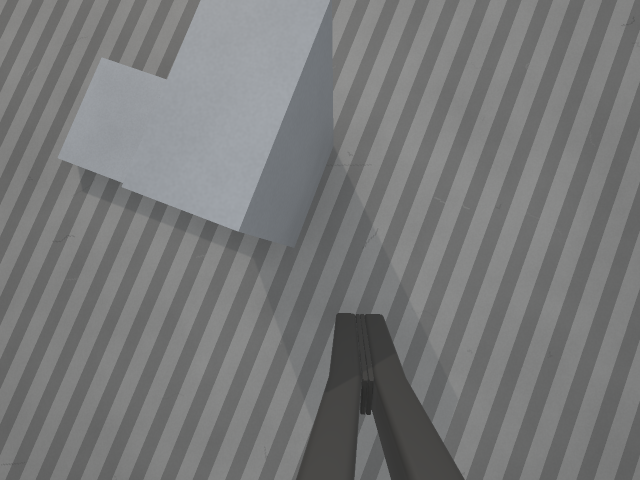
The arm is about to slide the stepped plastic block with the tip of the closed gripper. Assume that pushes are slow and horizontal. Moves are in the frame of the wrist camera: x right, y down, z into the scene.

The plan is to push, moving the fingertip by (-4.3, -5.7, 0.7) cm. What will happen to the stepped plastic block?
It slides, and turns clockwise by about 10° (seen from above).

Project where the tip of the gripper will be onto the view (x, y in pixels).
(252, 186)

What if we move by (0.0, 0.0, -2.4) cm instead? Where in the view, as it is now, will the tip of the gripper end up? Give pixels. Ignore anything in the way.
(370, 356)

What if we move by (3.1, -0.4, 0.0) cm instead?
(438, 317)

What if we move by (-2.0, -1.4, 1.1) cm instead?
(309, 287)

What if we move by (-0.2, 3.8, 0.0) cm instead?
(353, 426)

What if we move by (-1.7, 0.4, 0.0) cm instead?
(315, 339)

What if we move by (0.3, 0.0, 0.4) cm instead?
(364, 325)

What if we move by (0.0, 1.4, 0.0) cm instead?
(358, 363)
